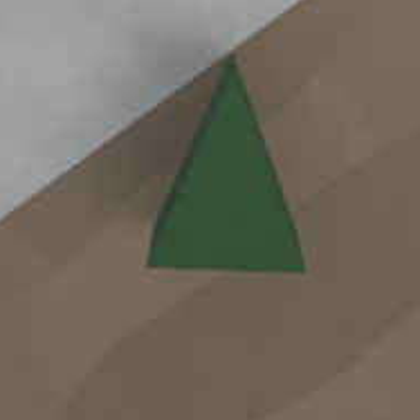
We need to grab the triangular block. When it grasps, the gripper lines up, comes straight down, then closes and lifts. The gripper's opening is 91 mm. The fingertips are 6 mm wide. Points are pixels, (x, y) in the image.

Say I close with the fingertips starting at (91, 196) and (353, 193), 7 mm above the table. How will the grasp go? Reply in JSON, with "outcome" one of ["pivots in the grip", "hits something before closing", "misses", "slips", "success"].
{"outcome": "success"}
